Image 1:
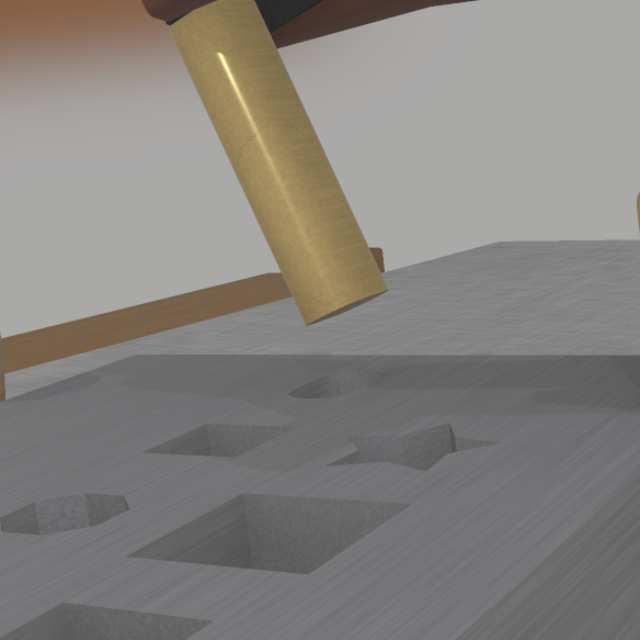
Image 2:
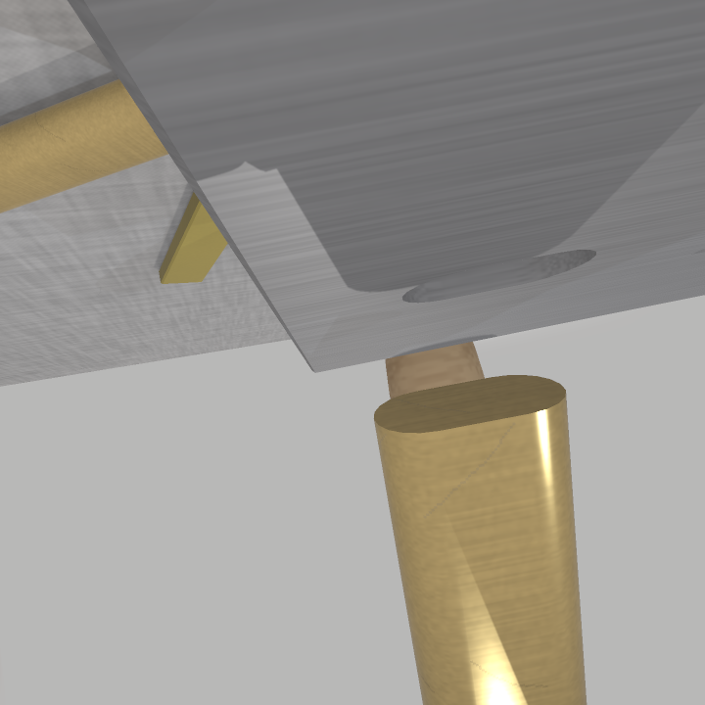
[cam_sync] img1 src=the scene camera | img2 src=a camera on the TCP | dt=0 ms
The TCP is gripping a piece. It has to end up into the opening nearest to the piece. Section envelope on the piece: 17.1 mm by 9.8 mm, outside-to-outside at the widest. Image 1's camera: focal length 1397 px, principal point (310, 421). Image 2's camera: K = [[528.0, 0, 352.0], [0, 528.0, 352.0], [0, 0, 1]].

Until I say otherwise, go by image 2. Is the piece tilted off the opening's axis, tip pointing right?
Yes
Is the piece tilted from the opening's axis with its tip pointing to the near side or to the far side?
Near side
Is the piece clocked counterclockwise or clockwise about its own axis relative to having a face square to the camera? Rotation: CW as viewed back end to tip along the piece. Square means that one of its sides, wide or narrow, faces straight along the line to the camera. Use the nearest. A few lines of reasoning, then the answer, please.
Across its tip, its midline runs from (375, 418) to (559, 384)
Square to the camera, that would run from (375, 410) to (566, 391)
So it's rolled about 14° clockwise
Answer: Clockwise
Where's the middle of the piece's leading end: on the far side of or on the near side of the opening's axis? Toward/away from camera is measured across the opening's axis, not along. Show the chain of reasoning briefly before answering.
Image 2: tip at (467, 401), opening at (496, 278)
Image 1: tip at (348, 307), opening at (337, 384)
Let g be the gap along the axis, d the offset away from image 2's camera, and s the offset to the right in image 2
s ≈ -5.0 mm
In image 2 it looks 9.9 mm out along the axis: 0.98 g + 0.2 d + 0.01 s = 9.9
In image 1 it looks 2.8 mm across the axis (right is positive): -0.97 d - 0.26 s = 2.8
Solving: g = 10.5 mm, d = -1.5 mm
Answer: Near side
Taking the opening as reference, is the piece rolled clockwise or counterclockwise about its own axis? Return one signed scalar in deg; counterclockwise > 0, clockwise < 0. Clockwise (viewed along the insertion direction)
1
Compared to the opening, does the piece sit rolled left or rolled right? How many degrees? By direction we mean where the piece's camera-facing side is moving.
1° left
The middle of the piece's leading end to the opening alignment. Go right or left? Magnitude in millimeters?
5.0 mm right
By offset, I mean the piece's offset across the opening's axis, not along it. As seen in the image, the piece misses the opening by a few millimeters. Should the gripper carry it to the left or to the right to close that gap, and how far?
To the right, 5.0 mm
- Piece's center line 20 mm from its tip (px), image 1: (291, 186)
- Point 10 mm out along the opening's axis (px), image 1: (330, 317)
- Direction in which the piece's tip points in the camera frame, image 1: [0.42, 0.91, 0.01]
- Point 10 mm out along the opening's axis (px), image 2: (522, 384)
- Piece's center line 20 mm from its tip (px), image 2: (489, 587)
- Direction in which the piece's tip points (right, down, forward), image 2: [-0.17, -0.95, -0.26]
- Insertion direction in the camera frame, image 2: [-0.20, -0.97, 0.12]
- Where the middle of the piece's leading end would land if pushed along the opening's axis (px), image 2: (441, 288)
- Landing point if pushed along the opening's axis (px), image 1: (355, 376)
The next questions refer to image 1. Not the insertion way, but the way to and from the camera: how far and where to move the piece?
4.5 mm closer to the camera
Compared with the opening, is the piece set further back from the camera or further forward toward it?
Further back
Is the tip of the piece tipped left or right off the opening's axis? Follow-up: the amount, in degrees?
19° right
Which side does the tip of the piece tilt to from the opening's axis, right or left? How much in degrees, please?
19° right
